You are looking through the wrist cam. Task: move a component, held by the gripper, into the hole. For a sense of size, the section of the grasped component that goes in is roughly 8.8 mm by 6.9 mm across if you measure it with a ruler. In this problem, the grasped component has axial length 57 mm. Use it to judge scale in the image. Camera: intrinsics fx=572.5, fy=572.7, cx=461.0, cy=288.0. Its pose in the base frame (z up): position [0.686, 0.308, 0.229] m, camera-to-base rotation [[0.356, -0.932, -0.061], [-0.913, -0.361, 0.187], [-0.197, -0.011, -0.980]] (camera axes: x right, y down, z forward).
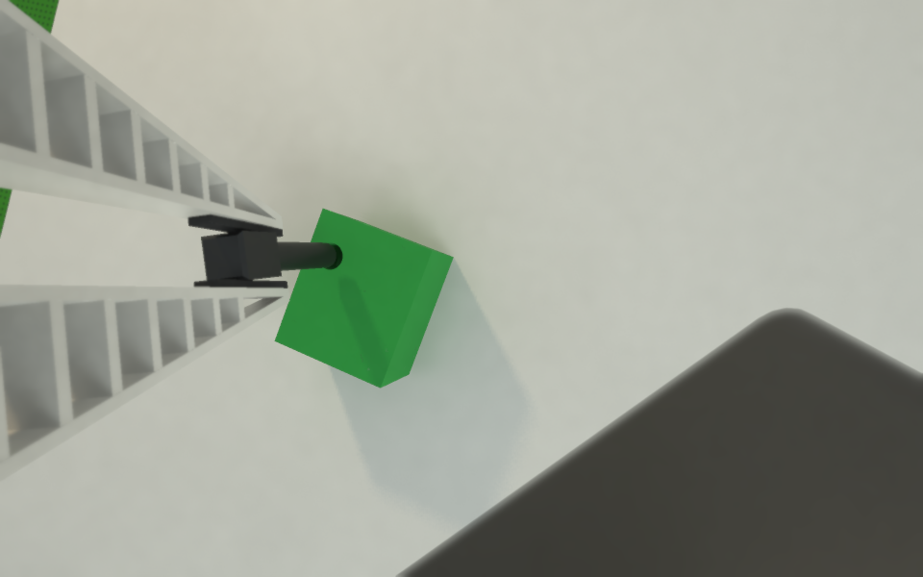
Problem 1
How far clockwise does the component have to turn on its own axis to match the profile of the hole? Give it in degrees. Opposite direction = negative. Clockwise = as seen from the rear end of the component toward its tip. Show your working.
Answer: Across its tip, its midline runs from [323, 242] to [326, 267]
Matched to the hole, that would run from [328, 243] to [320, 266]
So it's rolled about 27° anticlockwise
Final answer: 27
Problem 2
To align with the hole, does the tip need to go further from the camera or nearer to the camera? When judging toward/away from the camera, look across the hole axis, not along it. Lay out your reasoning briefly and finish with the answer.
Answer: Tip at [324, 255], hole at [330, 256]
Gap along the axis ≈ 6.5 mm
Pushed straight in, it lands at [332, 256]
Its miss has a component of 2.2 px nearer to the camera
Scale that way ≈ 2.59 px/mm
Offset = 2.2 / 2.59 = 0.8 mm
Final answer: further
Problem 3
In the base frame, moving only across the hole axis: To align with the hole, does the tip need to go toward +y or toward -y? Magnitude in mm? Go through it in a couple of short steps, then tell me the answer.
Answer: Move toward the bottom of the picture ≈ 0.1 mm, along [-0.98, -0.21, 0.00]
Move further from the camera ≈ 0.9 mm, along [-0.21, 0.98, 0.00]
y: 0.1 × -0.21 + 0.9 × 0.98 = 0.9 mm
Final answer: +y, 0.9 mm
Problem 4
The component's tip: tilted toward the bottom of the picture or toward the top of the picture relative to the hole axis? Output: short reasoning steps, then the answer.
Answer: Tip at [324, 255]
50 mm back along its center line: [237, 257]
If it were straight, that would be at [242, 242]
The difference has a component of 15.7 px toward the bottom of the picture
At about 3.78 px/mm, that's 15.7 / 3.78 = 4.2 mm
Its rear end leans asin(4.2 / 50) = 5° that way, so its tip points toward the top of the picture
Final answer: up
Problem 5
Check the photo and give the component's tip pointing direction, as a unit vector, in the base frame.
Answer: [0.09, 0.00, -1.00]
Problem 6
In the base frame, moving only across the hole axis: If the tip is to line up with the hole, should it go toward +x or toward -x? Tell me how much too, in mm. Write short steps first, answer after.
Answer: Move toward the bottom of the picture ≈ 0.1 mm, along [-0.98, -0.21, 0.00]
Move further from the camera ≈ 0.9 mm, along [-0.21, 0.98, 0.00]
x: 0.1 × -0.98 + 0.9 × -0.21 = -0.3 mm
Final answer: -x, 0.3 mm
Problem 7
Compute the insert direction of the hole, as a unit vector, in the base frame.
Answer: [0.00, 0.00, -1.00]
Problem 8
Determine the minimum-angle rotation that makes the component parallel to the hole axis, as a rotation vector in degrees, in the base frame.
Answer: [0, 5, 0]
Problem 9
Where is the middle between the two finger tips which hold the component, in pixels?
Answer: [276, 259]
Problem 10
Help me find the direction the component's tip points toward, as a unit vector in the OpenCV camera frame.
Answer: [0.23, -0.07, 0.97]
